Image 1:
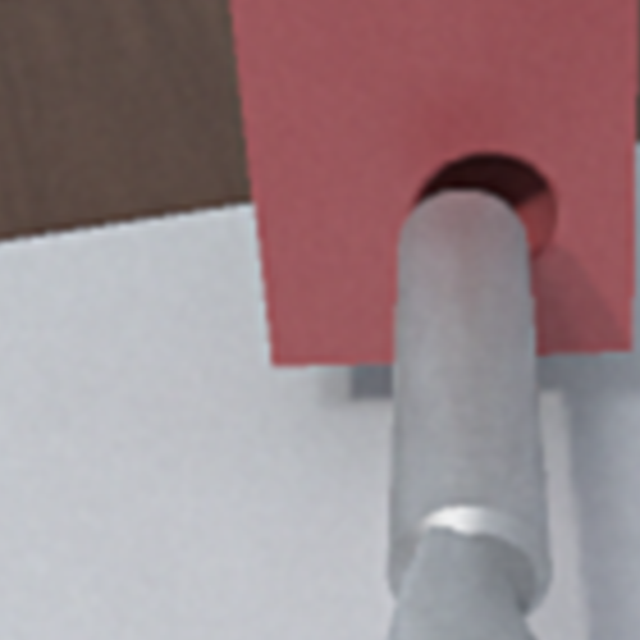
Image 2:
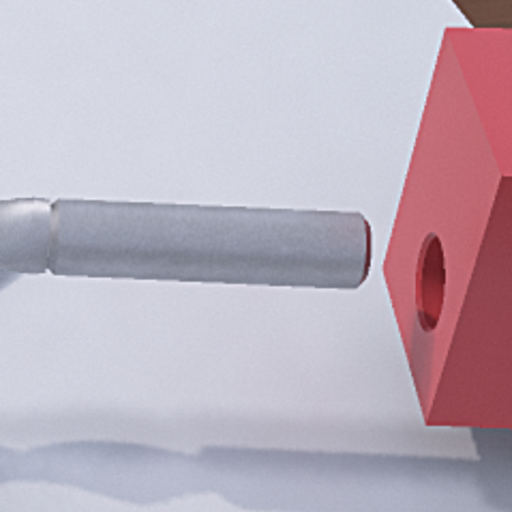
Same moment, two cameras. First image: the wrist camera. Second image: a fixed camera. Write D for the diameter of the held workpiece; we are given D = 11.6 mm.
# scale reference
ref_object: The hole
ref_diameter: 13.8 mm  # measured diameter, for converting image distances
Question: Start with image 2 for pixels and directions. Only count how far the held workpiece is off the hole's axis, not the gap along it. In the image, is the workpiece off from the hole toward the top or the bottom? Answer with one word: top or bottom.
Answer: top
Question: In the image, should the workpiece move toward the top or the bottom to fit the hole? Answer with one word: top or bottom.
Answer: bottom
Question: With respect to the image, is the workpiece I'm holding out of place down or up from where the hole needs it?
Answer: up
